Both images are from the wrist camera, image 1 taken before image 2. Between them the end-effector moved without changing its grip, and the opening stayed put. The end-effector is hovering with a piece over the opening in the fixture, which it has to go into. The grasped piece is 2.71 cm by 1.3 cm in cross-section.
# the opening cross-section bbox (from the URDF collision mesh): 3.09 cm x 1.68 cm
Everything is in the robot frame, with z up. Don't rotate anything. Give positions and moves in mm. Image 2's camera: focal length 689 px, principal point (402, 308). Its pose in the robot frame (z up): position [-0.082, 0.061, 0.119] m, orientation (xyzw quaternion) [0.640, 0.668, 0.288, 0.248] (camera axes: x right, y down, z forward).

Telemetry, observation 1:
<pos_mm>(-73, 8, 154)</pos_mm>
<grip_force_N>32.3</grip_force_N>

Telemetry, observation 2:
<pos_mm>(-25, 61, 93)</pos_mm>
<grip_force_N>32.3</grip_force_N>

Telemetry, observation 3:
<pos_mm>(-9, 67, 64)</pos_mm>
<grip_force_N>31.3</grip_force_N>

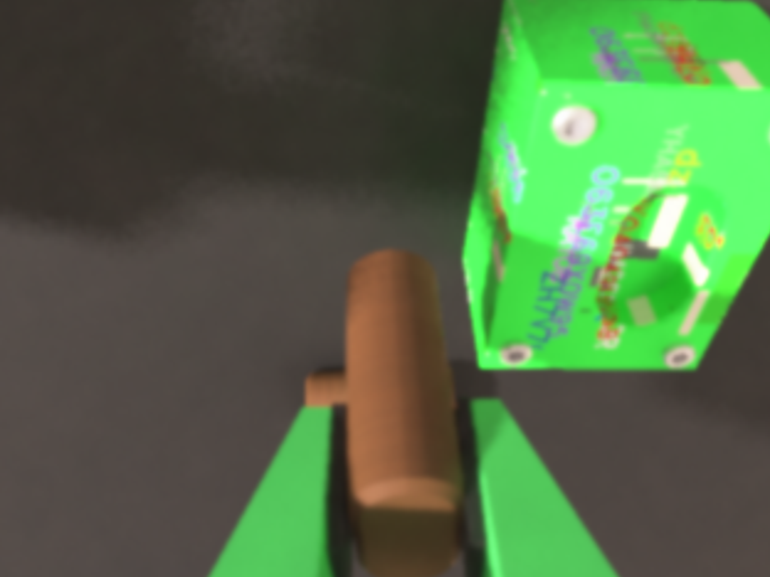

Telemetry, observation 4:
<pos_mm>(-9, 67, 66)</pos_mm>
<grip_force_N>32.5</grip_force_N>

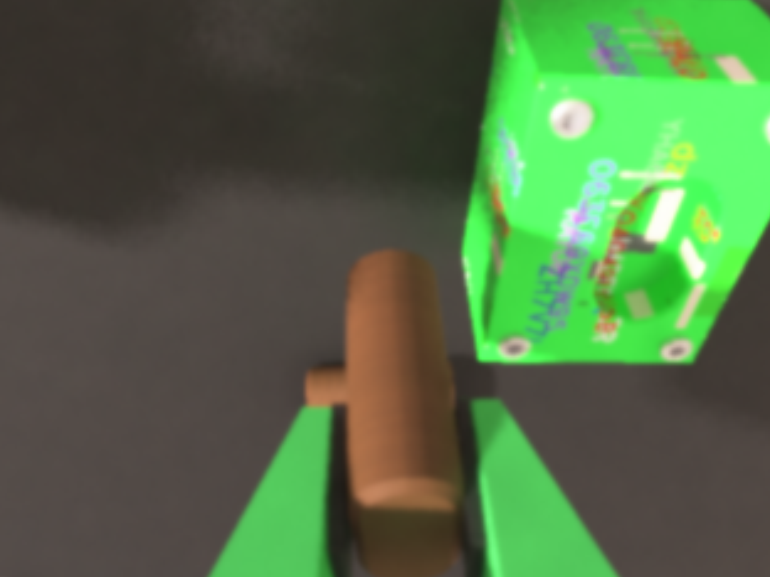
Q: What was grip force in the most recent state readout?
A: 32.5 N
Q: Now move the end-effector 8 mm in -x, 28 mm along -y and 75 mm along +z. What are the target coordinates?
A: (-17, 39, 141)
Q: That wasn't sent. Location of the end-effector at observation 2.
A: (-25, 61, 93)
